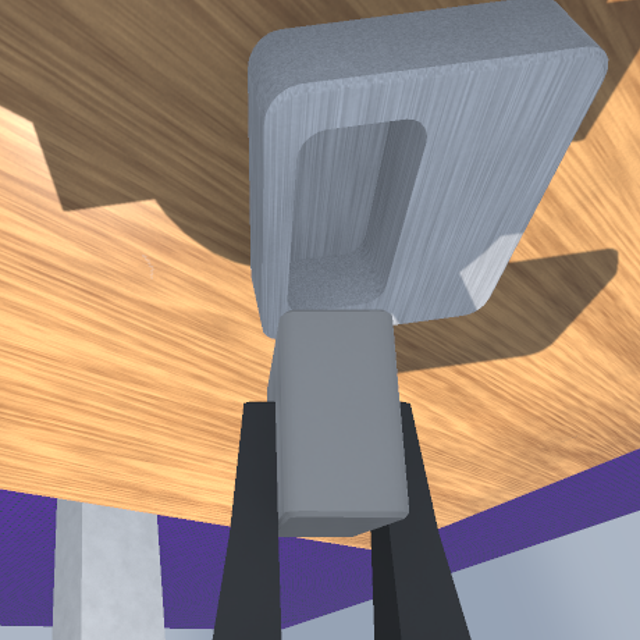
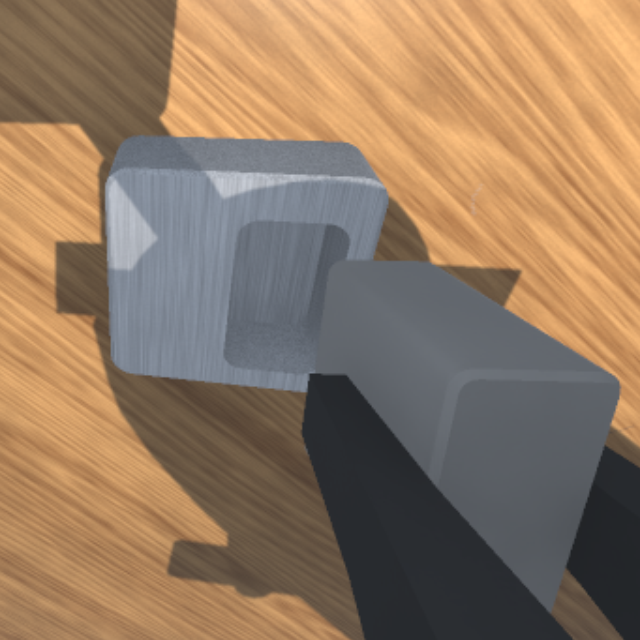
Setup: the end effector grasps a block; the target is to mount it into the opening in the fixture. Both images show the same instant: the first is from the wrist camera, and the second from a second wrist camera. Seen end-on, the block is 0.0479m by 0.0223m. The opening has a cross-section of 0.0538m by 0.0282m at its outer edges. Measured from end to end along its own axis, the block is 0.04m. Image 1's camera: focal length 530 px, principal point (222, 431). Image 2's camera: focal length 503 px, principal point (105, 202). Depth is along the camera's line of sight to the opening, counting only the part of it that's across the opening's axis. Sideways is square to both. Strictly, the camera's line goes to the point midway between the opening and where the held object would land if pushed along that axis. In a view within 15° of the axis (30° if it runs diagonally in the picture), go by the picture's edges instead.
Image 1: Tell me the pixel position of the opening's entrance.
(347, 232)

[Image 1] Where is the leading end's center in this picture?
(319, 356)

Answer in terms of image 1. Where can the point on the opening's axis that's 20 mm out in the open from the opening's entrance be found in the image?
(368, 290)

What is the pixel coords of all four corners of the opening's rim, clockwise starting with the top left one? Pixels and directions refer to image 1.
(298, 133), (433, 115), (381, 301), (286, 314)

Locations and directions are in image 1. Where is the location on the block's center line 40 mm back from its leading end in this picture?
(326, 527)

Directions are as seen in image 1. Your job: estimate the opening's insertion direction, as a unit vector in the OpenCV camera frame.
[-0.12, -0.85, 0.50]

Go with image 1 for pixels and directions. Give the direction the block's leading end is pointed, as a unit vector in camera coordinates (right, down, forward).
[0.01, -0.96, 0.27]

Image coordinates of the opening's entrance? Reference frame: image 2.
(281, 303)

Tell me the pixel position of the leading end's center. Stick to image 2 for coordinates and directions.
(365, 362)

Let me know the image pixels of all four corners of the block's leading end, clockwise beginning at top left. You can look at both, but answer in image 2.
(332, 262), (432, 264), (396, 452), (306, 449)

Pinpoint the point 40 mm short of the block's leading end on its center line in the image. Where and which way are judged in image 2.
(501, 522)

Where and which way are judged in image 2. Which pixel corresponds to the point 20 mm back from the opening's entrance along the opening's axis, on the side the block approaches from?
(291, 357)

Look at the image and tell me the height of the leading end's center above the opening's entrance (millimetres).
29.4 mm

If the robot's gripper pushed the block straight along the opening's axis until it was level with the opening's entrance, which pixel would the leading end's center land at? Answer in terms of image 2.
(335, 278)

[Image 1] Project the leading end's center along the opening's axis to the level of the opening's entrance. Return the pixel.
(295, 270)

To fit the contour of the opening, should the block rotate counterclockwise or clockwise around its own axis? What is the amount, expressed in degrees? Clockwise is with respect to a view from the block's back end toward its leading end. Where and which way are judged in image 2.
Counterclockwise, 1°

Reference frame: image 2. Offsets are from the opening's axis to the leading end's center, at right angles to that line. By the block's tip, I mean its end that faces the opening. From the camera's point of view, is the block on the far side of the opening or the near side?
The near side

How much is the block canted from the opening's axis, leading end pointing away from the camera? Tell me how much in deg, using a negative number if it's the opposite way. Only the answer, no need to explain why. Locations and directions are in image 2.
11

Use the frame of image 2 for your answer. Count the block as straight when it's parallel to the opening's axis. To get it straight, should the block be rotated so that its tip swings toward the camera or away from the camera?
Toward the camera

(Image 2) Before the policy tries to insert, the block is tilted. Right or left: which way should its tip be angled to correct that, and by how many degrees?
Right, 13 degrees

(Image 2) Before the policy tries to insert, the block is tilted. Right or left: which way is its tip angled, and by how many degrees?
Left, 13 degrees

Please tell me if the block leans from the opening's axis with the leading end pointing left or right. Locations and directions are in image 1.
Right

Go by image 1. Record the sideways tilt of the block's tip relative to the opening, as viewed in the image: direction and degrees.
Right, 13°

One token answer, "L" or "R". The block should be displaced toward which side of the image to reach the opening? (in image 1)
R

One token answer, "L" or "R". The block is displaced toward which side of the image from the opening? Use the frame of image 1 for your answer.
L
